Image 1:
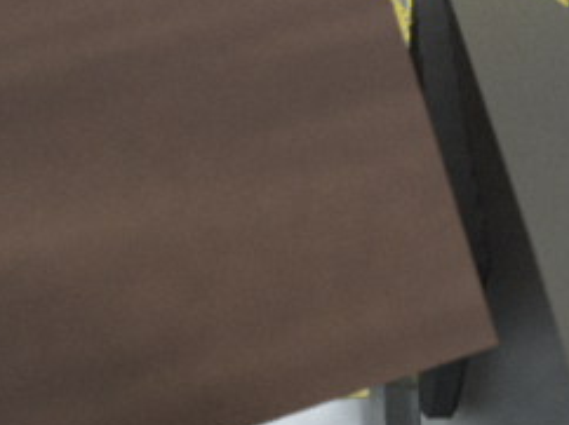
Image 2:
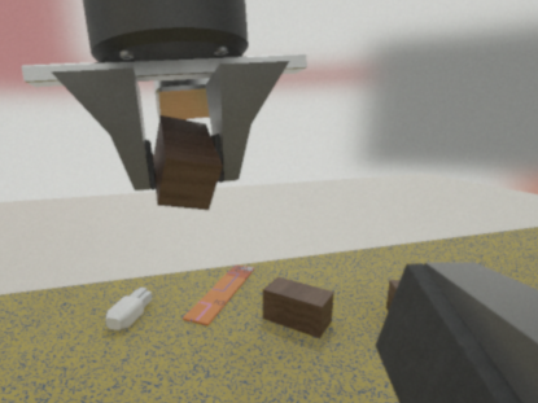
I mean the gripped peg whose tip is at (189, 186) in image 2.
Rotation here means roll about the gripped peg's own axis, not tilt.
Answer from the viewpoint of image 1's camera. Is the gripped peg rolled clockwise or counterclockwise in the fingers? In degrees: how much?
15° counterclockwise
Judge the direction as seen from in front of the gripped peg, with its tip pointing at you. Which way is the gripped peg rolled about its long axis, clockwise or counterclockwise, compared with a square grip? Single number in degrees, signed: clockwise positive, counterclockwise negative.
15
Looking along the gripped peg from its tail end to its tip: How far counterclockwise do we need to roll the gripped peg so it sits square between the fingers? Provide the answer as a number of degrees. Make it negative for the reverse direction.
-15
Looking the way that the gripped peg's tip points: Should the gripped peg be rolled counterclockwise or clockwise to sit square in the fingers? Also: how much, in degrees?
15° clockwise
